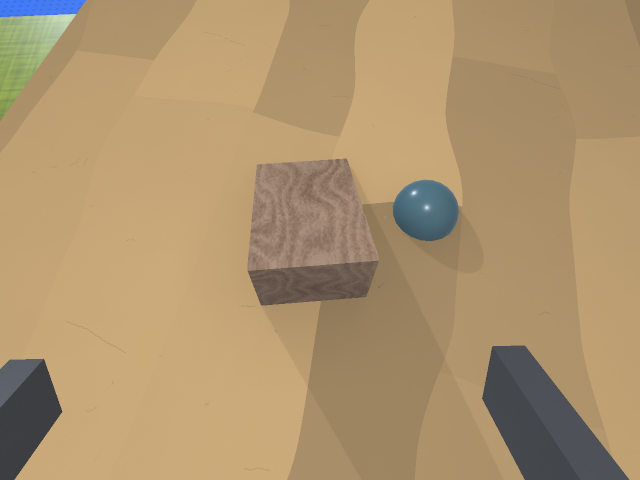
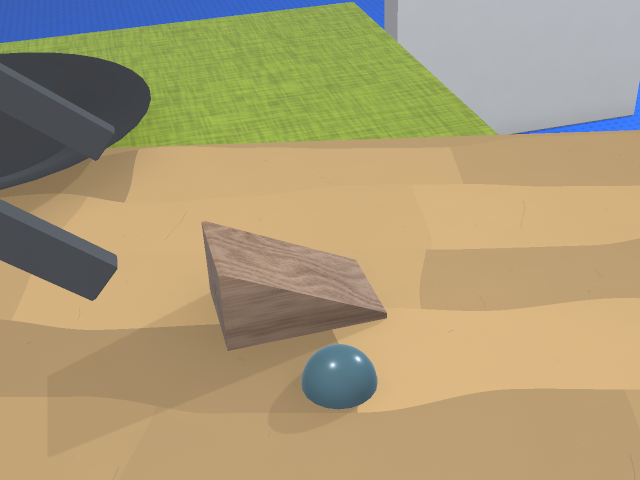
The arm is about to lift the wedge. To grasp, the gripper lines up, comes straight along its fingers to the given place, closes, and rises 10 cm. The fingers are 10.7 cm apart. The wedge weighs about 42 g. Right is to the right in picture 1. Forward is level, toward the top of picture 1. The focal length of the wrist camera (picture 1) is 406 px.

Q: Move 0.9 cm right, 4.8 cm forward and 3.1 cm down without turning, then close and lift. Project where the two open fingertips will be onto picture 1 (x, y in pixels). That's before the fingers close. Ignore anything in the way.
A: [166, 258] and [456, 251]

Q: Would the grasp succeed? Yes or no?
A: Yes
